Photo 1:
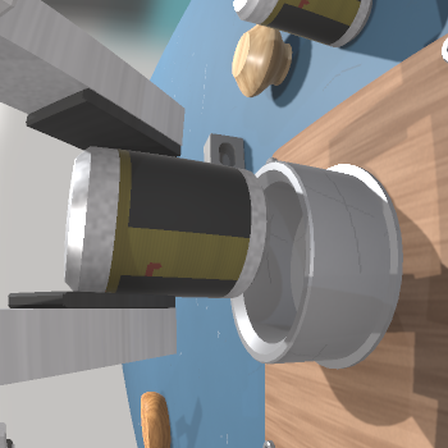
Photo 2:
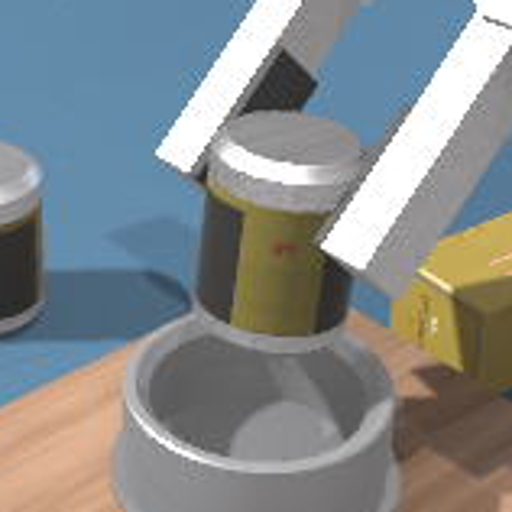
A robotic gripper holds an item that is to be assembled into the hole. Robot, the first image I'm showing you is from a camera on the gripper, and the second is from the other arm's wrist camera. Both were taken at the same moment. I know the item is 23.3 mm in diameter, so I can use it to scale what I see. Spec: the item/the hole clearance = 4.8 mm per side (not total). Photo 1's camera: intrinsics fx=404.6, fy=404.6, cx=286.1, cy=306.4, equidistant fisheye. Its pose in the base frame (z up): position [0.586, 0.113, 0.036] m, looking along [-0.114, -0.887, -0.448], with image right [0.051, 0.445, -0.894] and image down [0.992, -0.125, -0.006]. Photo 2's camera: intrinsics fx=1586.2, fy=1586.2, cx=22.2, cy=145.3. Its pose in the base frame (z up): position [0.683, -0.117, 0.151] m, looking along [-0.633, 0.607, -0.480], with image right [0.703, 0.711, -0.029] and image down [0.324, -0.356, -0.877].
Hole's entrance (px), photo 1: (260,261)
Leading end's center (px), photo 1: (243,234)
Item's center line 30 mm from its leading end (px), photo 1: (74,219)
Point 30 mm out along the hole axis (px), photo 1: (106,255)
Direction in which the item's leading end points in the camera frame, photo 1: [0.84, 0.01, 0.55]
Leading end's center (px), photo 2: (267,323)
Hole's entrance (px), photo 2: (257,381)
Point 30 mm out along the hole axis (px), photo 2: (266,210)
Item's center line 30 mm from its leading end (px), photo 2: (292,144)
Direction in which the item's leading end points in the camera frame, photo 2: [-0.06, 0.91, 0.41]
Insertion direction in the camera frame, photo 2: [0.03, 0.88, 0.48]
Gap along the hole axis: 6 mm
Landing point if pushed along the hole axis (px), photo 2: (265,354)
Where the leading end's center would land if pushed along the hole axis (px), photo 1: (272,236)
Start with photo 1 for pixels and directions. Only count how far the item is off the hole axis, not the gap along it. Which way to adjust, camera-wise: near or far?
Far.
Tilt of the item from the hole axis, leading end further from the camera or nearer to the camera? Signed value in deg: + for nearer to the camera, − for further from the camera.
-6
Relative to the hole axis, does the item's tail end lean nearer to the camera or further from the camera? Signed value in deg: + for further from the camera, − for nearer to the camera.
-6
